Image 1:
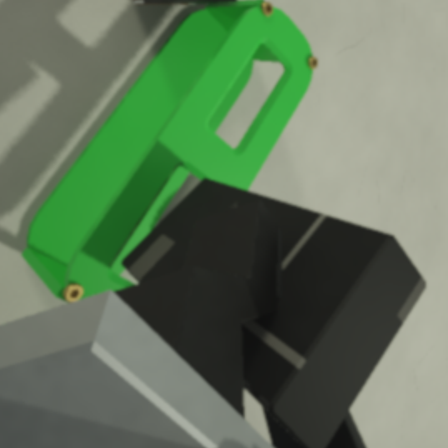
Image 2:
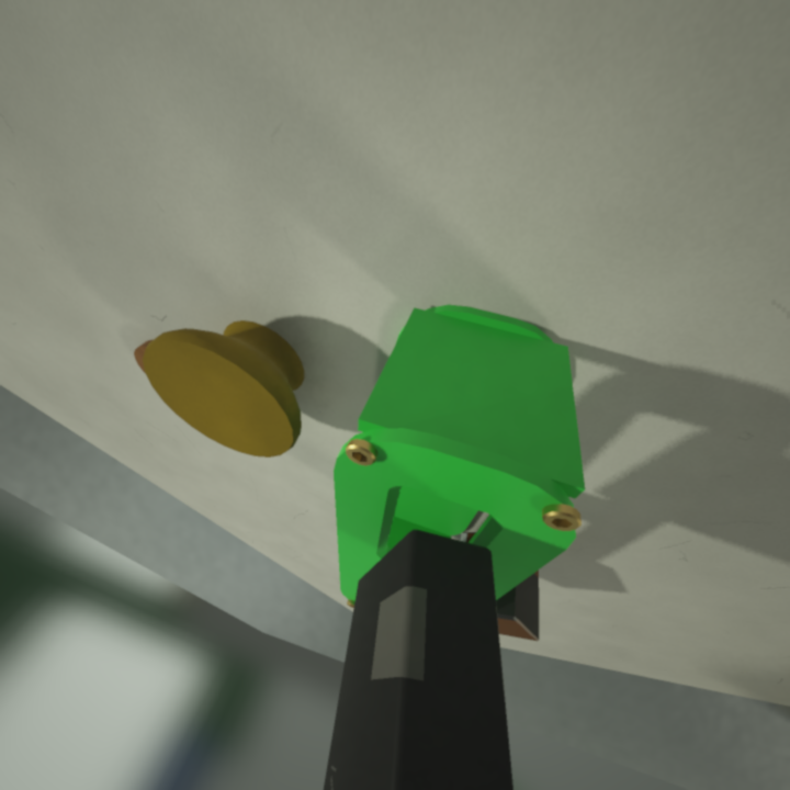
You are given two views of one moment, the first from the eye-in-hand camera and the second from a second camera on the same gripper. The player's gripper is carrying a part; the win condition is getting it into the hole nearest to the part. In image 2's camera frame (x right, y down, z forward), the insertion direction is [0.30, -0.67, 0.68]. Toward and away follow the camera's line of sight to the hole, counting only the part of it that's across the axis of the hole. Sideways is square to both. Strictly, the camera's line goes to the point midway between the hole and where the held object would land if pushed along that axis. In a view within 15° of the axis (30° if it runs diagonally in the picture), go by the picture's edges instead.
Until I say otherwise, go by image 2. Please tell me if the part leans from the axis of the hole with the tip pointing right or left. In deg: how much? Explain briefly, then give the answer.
Tip at (414, 566)
20 mm back along its center line: (406, 699)
If it were straight, that would be at (384, 693)
The difference has a component of 23.4 px right
At about 6.41 px/mm, that's 23.4 / 6.41 = 3.7 mm
Its back end leans asin(3.7 / 20) = 11° that way, so its tip points left
Final answer: Left, 11°

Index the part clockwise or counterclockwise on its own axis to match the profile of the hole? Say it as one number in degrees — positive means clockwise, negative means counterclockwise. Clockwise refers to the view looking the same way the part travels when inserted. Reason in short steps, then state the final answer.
Across its tip, its midline runs from (382, 558) to (445, 573)
Matched to the hole, that would run from (380, 560) to (448, 571)
So it's rolled about 13° clockwise
Final answer: -13

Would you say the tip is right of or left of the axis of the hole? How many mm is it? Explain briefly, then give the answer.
Tip at (414, 566), hole at (427, 543)
Gap along the axis ≈ 5.0 mm
Pushed straight in, it lands at (420, 542)
Its miss has a component of 7.1 px left
Scale that way ≈ 4.79 px/mm
Offset = 7.1 / 4.79 = 1.5 mm
Final answer: Left, 1.5 mm

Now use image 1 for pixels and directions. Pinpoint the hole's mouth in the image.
(166, 228)

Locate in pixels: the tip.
(178, 233)

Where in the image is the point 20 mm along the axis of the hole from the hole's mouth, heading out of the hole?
(200, 248)

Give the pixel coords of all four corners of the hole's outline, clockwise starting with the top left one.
(182, 164), (215, 190), (151, 293), (110, 272)

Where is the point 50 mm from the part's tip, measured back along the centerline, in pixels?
(259, 281)

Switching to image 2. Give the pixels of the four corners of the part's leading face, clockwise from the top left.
(360, 578), (413, 528), (489, 548), (414, 591)

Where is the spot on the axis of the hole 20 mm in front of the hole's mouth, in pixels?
(401, 658)

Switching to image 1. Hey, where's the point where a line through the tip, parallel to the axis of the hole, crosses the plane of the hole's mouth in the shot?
(170, 228)
